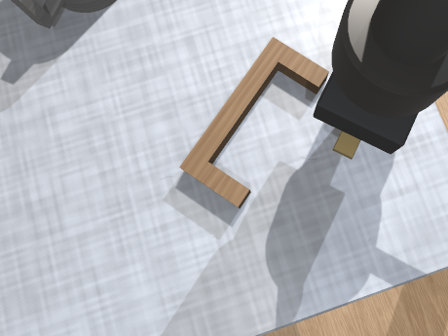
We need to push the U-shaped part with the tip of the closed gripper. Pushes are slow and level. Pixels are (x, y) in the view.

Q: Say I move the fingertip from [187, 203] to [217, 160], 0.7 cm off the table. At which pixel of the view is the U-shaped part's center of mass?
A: [247, 115]

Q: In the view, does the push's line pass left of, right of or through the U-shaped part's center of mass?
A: Through it

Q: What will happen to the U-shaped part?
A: It slides along with almost no turn.
